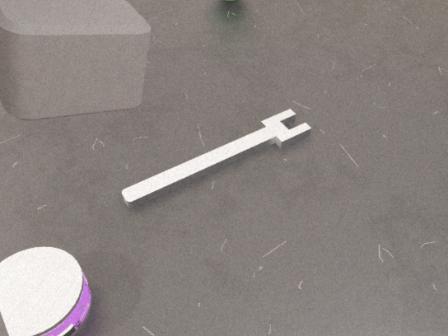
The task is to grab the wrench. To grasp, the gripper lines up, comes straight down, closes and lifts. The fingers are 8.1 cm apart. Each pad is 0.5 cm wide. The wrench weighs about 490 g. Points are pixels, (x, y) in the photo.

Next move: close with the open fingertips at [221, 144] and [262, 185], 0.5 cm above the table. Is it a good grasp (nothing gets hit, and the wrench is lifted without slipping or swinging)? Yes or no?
Yes
